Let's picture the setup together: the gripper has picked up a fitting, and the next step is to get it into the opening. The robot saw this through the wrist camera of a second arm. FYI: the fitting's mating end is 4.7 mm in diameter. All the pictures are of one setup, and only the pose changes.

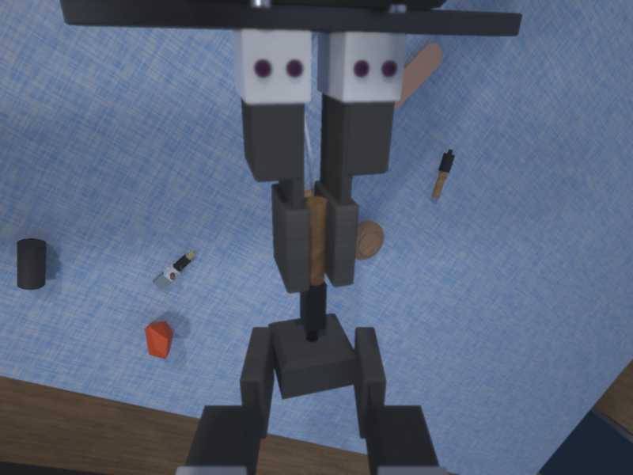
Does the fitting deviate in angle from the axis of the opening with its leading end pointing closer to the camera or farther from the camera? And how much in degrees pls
0°

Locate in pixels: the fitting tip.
x=312, y=332

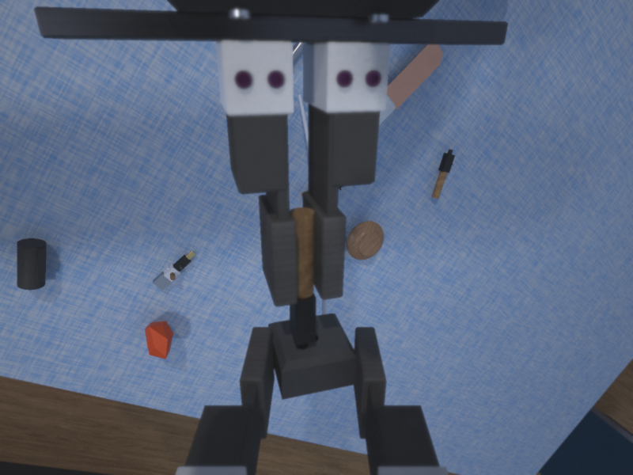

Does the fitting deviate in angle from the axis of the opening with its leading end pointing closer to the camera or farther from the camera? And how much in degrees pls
1° closer

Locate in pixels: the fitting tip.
x=302, y=345

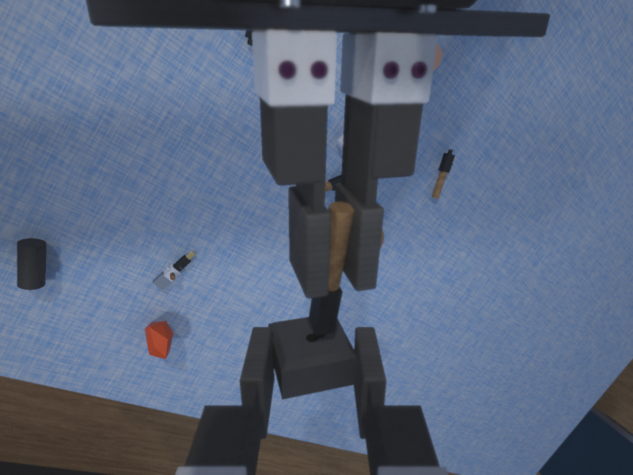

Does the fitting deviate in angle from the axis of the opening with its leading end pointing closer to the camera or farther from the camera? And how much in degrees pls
3° farther

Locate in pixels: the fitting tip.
x=319, y=334

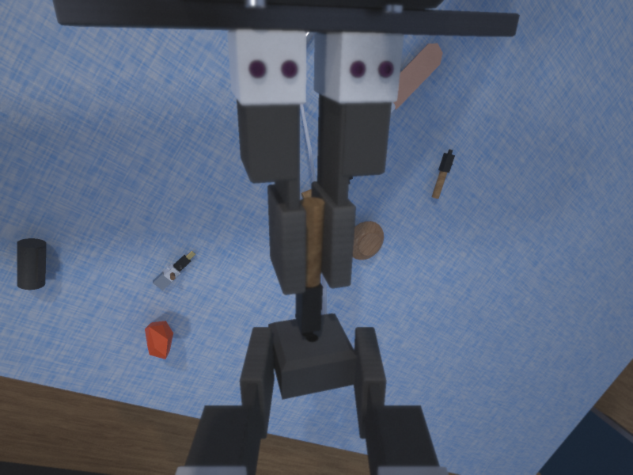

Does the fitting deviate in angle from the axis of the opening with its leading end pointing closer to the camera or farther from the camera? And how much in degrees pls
0°

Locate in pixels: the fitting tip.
x=307, y=333

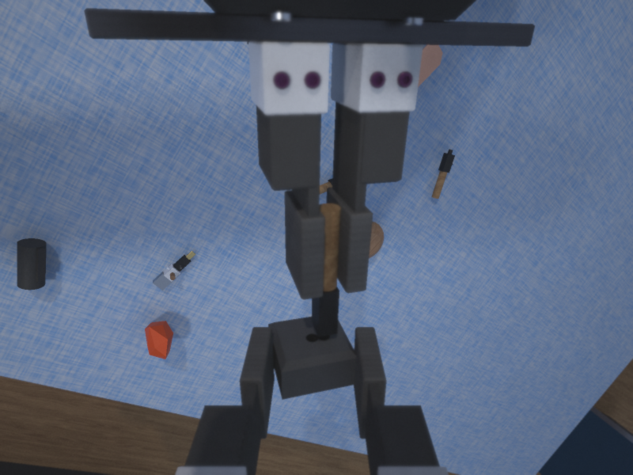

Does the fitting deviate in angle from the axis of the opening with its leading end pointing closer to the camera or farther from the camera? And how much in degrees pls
0°

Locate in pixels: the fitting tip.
x=323, y=336
